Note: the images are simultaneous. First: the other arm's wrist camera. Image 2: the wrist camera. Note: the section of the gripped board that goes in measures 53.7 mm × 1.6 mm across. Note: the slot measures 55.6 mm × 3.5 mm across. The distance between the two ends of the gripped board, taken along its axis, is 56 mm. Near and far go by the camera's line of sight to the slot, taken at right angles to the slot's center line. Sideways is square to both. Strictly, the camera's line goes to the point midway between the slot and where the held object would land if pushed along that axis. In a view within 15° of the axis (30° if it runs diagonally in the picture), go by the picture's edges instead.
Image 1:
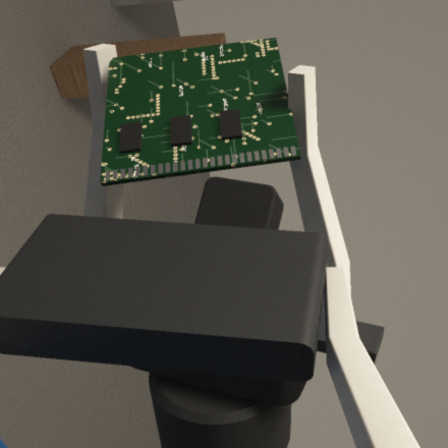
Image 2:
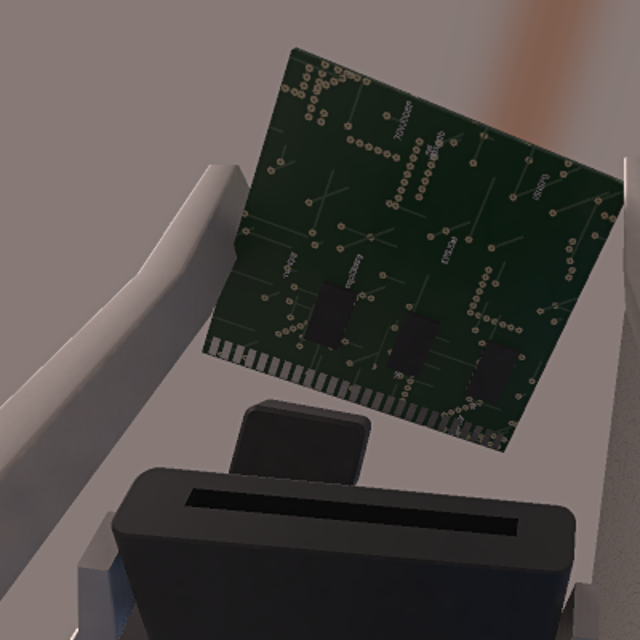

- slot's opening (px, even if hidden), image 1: [186, 238]
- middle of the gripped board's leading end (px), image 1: [201, 171]
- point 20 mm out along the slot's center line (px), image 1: [204, 196]
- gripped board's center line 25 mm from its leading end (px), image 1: [197, 110]
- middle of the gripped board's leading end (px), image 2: [358, 402]
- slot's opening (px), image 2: [356, 512]
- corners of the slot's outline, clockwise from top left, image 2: [193, 488], [518, 518], [516, 536], [184, 506]
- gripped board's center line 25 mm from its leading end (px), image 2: [404, 285]
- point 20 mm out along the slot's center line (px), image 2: [353, 438]
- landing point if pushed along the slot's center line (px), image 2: [360, 454]
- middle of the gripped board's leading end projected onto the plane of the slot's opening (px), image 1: [187, 202]
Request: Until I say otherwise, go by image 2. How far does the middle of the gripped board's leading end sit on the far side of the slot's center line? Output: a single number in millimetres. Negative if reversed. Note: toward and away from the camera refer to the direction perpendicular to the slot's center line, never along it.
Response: +11.9
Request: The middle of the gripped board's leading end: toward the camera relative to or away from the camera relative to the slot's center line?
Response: away
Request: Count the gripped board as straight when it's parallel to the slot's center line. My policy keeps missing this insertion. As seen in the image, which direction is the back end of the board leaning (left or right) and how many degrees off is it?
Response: Right, 18 degrees
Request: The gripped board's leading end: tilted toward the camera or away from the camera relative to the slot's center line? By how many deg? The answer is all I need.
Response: toward, 8°
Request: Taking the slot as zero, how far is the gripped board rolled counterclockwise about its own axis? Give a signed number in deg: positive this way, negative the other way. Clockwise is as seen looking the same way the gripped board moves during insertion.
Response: -2
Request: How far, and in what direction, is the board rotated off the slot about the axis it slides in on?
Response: 2 degrees clockwise
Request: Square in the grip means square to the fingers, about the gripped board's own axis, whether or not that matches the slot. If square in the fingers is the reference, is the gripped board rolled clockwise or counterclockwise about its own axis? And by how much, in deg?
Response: counterclockwise, 3°
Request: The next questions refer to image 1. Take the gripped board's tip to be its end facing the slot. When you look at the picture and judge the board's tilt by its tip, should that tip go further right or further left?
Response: The tip should go further left.
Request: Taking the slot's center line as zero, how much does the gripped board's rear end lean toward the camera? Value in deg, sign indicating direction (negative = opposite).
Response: +4
